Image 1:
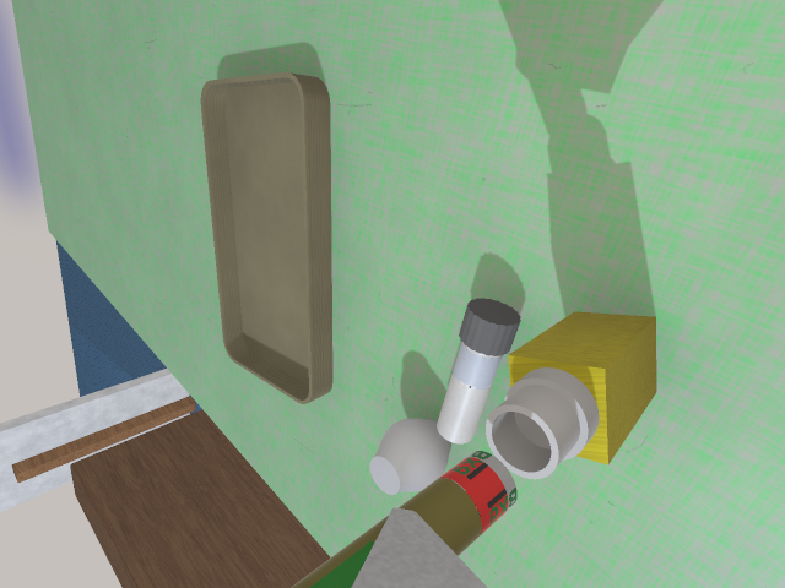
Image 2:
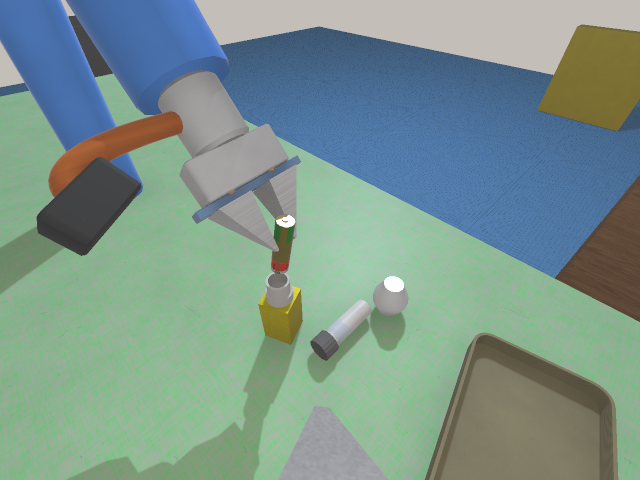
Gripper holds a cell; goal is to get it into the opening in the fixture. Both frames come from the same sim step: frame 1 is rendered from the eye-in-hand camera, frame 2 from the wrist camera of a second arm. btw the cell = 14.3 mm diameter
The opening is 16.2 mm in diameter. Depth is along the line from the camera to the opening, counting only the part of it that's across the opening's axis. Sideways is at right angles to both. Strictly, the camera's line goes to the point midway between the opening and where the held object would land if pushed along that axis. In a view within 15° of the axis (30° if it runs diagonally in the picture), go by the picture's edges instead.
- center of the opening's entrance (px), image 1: (520, 441)
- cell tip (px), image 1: (492, 478)
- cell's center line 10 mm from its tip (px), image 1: (464, 501)
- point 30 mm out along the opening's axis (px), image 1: (452, 507)
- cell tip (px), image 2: (279, 267)
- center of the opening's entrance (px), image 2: (277, 280)
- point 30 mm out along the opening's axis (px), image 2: (274, 255)
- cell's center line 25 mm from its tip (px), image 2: (282, 245)
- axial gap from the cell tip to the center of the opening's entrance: 12.2 mm
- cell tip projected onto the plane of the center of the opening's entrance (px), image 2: (280, 277)
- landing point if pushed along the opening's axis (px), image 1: (516, 453)

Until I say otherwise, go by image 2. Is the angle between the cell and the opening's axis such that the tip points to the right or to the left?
left

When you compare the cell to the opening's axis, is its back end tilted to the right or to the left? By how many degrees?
9.4° right

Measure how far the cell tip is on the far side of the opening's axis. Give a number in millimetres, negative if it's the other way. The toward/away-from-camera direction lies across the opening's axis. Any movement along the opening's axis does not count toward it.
2.5

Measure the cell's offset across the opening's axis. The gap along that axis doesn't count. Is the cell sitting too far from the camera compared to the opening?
Yes

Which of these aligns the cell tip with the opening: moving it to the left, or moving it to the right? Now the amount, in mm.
2.9 mm left

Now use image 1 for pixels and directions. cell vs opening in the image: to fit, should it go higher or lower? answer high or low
high

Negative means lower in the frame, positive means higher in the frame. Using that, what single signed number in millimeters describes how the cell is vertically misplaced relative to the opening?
-1.5 mm

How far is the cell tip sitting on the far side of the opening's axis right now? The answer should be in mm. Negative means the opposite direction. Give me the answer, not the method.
3.5

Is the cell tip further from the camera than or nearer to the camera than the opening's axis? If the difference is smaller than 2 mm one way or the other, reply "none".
further
